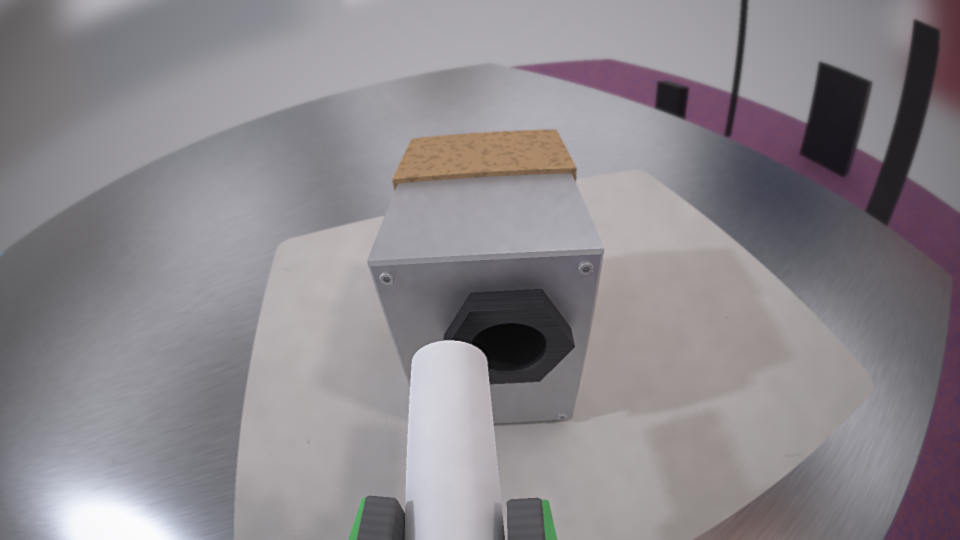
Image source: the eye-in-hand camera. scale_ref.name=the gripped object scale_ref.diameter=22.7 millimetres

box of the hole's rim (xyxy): [470, 325, 546, 373]
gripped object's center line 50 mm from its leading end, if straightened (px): (438, 531)

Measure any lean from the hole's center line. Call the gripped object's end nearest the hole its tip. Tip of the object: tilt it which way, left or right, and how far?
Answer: 4.2° to the right

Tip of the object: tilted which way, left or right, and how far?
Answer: 4.2° to the left
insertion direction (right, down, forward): [0.01, -0.63, 0.78]

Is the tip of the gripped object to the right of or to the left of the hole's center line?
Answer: left

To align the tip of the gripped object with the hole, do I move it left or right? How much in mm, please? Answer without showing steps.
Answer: right, 18 mm
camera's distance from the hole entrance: 12.6 cm
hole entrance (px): (508, 350)
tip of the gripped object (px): (449, 365)
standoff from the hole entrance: 9 mm
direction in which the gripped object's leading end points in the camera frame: [-0.07, -0.62, 0.78]
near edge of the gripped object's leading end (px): (447, 340)

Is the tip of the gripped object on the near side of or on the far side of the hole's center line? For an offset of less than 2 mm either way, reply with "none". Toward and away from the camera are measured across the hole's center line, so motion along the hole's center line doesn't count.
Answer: near side

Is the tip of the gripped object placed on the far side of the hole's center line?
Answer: no
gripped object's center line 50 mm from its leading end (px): (454, 531)
